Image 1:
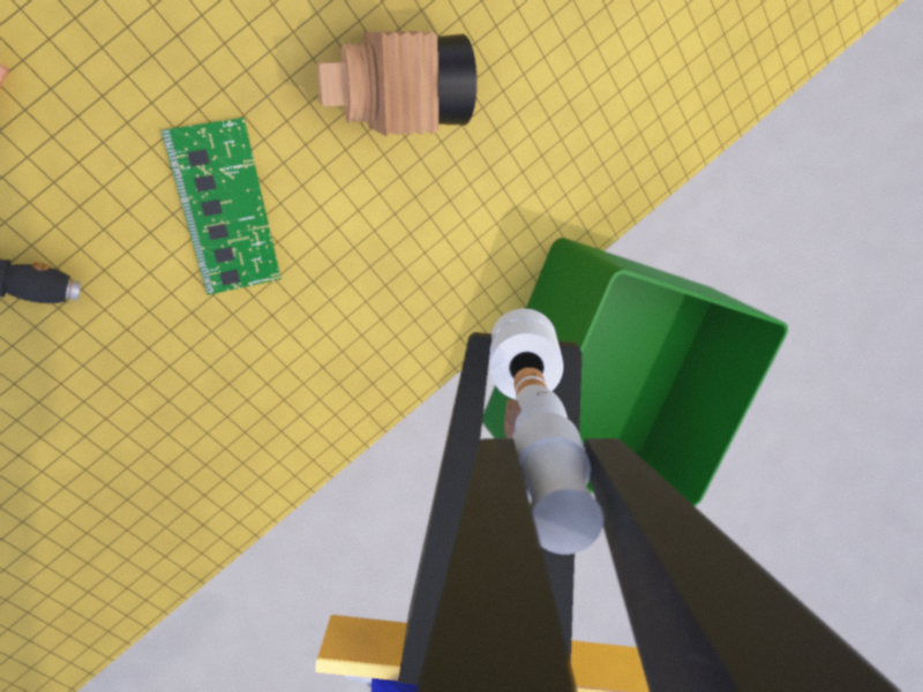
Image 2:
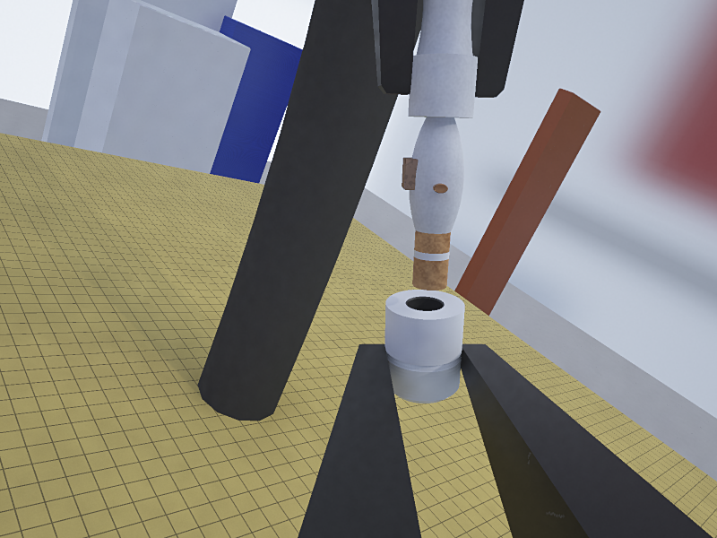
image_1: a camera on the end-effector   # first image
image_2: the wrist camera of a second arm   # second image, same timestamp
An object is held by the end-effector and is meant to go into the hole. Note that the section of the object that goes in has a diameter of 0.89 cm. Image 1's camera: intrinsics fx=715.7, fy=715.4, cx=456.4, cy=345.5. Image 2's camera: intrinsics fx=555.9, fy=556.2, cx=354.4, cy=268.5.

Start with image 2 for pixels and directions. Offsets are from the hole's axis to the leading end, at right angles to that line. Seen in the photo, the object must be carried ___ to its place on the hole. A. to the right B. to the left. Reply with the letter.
B

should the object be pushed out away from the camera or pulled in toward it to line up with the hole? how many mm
pushed out away from the camera, 1.9 mm

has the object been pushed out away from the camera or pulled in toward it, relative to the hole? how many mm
pulled in toward the camera, 1.9 mm

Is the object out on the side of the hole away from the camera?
No

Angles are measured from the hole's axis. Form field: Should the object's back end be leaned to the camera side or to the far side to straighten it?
The back end should be leaned 5° to the camera side.

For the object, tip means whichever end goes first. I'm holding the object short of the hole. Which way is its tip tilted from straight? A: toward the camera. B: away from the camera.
A
